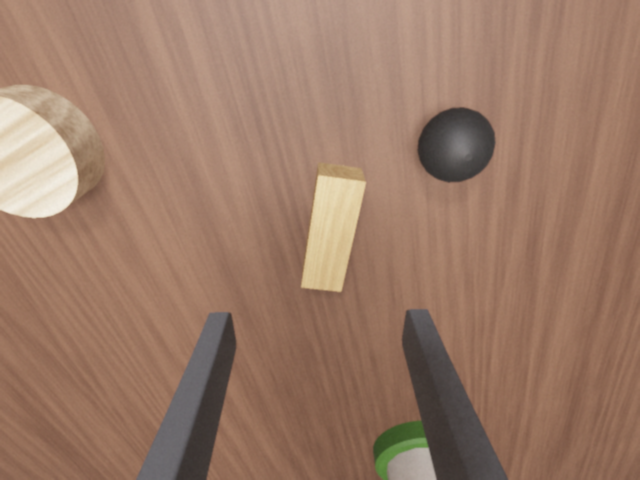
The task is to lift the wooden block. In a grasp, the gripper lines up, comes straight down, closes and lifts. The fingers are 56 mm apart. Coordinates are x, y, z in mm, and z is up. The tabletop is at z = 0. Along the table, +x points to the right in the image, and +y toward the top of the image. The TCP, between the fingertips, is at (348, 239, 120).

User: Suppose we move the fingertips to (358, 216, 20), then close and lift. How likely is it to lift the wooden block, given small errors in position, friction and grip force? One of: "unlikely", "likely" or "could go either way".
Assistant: could go either way

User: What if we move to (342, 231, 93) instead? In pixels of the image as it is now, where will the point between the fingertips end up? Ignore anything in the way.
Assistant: (303, 294)

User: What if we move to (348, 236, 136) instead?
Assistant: (319, 373)

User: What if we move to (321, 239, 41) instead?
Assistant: (265, 217)

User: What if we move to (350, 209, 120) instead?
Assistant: (323, 385)

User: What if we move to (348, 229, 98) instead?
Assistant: (318, 305)

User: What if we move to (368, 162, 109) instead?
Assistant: (361, 430)

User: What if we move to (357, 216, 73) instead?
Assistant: (336, 291)

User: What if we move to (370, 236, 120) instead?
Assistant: (385, 332)
